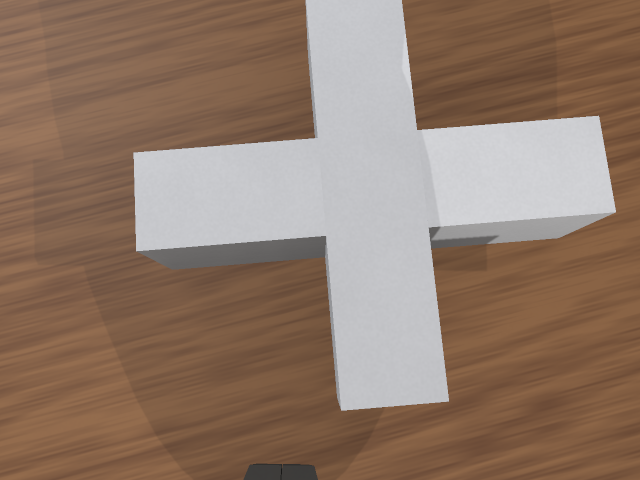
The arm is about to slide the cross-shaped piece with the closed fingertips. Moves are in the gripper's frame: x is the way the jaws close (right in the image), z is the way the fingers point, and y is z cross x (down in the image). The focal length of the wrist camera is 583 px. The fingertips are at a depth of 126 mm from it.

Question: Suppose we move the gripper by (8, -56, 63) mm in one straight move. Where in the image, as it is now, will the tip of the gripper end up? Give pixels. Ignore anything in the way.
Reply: (326, 105)

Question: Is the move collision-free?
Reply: No.

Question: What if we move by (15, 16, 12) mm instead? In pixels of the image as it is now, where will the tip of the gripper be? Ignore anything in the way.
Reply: (347, 465)
